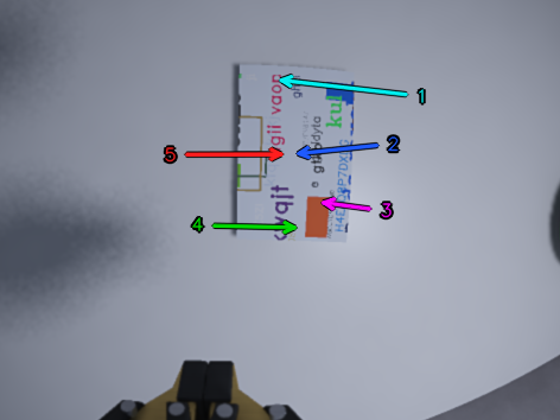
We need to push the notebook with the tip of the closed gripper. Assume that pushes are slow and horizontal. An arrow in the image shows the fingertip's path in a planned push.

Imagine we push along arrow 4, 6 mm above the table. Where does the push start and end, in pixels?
From [214, 225] to [294, 227]

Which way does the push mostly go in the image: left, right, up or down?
right

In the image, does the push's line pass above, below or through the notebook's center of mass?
Below it

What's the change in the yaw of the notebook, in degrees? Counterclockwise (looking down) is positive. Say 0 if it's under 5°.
30
